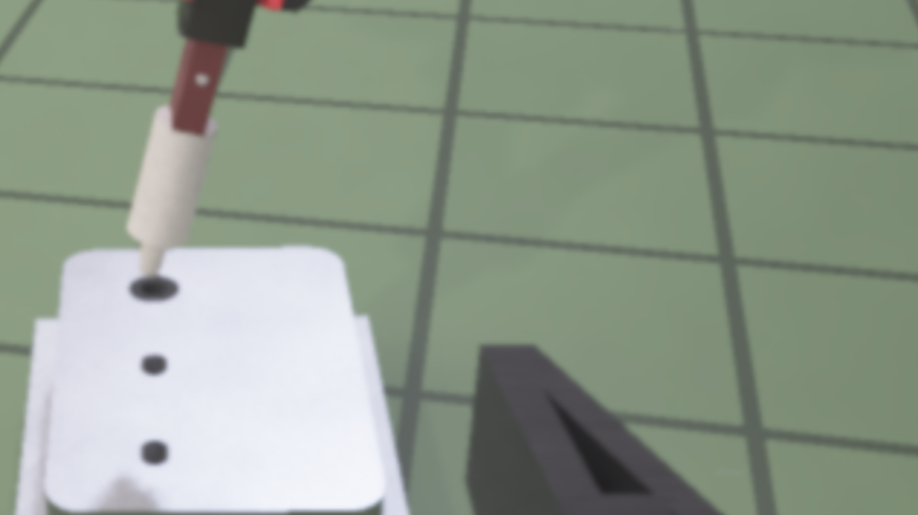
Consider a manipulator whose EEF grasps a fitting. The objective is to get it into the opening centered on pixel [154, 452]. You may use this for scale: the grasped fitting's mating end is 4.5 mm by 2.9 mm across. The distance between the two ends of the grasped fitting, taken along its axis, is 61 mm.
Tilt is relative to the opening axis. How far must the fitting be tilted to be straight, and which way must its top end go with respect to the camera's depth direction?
2 degrees, top end toward the camera
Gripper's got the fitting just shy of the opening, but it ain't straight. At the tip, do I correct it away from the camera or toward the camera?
Away
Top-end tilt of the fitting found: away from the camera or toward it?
The top end is tilted 2° away from the camera.
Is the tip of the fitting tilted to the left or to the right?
The tip is tilted to the left.
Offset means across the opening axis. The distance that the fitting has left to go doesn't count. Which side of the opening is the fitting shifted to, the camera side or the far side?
The far side, 10.4 mm.
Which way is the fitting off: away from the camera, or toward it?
away
